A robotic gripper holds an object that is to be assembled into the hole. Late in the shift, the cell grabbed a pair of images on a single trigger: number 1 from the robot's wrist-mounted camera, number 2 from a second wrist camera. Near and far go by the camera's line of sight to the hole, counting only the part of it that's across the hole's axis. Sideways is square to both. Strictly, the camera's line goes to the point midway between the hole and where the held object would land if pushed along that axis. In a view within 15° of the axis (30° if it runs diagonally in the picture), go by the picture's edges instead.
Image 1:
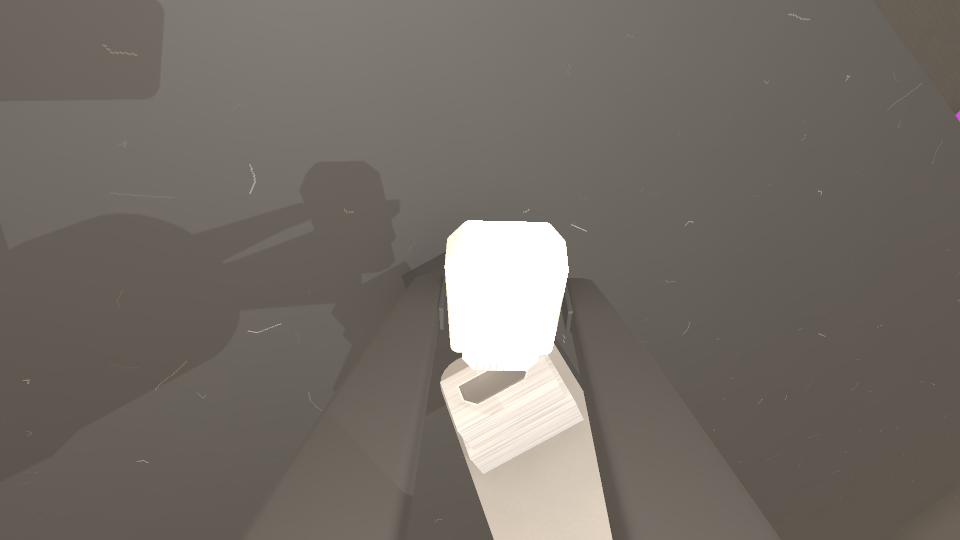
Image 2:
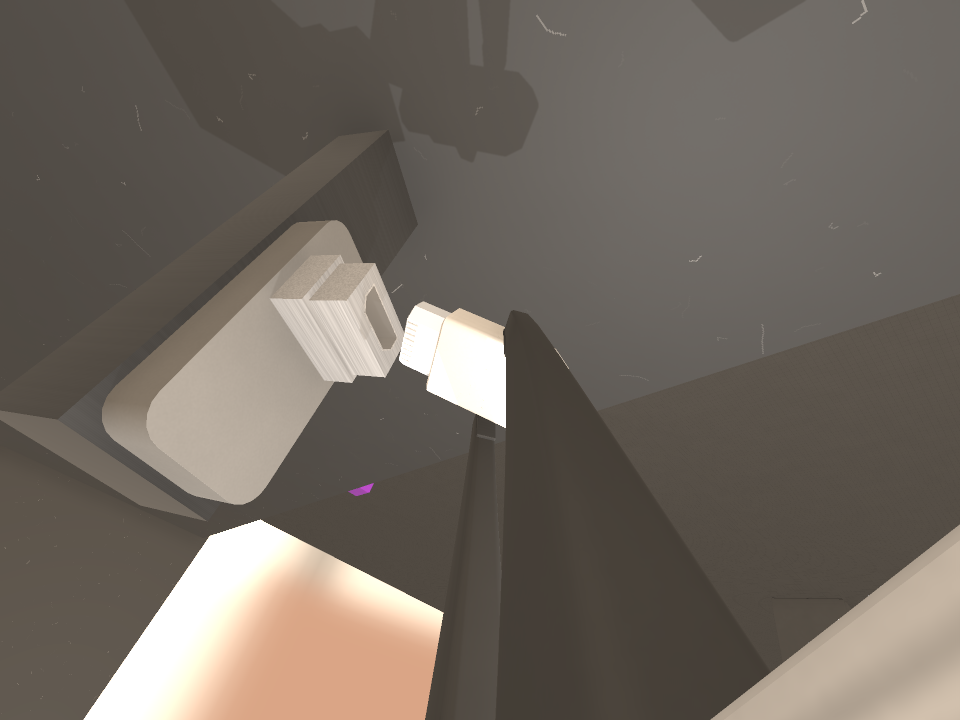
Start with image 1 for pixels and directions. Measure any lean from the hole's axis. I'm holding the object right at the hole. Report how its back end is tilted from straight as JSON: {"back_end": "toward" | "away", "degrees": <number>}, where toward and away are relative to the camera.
{"back_end": "toward", "degrees": 12.8}
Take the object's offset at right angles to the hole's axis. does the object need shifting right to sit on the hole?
no
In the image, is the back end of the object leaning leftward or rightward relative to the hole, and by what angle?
Rightward, 16.9°
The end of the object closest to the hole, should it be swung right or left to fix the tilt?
It should be swung right.
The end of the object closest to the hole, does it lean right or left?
It leans left.
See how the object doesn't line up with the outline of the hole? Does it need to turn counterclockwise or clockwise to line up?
counterclockwise
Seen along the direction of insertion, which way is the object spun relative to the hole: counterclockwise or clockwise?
It's spun clockwise.
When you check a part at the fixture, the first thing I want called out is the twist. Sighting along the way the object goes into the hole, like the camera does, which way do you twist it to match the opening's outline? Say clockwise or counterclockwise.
counterclockwise
